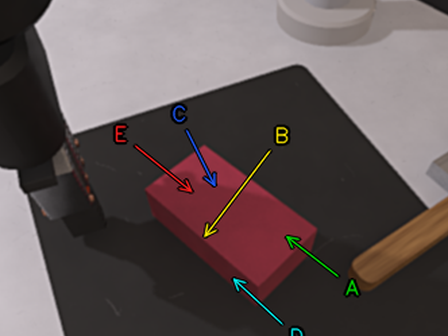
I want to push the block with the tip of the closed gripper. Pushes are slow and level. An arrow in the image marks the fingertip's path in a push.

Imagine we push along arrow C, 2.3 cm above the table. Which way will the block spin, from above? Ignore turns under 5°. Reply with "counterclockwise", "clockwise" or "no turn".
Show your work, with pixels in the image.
The push goes from [186, 130] to [214, 185].
In the image, it goes mostly down.
The center of mass is at [228, 221]. Projected to the push's height, it's at [228, 213].
The push's line passes through the center of mass.
Pushing down, through the center of mass, slides it with almost no turn.
Answer: no turn
